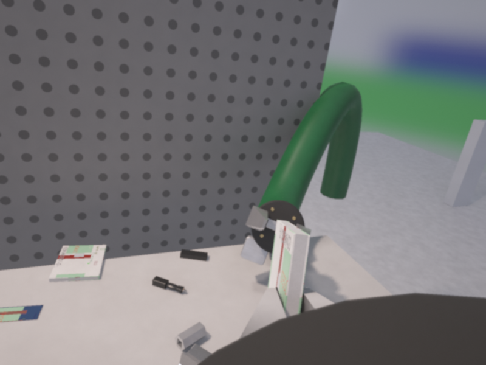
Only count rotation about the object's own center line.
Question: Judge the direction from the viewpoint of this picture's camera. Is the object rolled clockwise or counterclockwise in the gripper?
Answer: Clockwise

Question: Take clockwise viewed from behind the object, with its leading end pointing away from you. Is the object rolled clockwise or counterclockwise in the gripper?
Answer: Clockwise
